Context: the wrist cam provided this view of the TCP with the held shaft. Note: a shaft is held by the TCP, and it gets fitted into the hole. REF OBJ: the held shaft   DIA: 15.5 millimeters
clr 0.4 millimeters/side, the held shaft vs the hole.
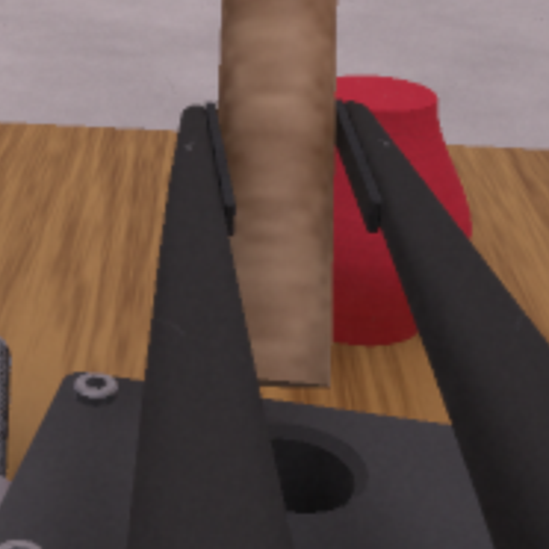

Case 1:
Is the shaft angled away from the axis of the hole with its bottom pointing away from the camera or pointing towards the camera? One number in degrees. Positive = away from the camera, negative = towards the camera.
-34

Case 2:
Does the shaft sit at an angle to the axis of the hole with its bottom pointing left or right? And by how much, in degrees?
3° right

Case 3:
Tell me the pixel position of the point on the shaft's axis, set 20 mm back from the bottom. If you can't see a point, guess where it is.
(272, 228)

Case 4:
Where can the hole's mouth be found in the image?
(290, 465)

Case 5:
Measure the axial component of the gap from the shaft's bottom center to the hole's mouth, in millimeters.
10.5

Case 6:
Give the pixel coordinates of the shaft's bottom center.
(267, 383)

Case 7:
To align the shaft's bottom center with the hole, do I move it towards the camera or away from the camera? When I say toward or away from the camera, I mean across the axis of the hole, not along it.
towards

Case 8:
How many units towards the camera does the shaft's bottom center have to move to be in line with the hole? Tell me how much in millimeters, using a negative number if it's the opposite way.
1.8
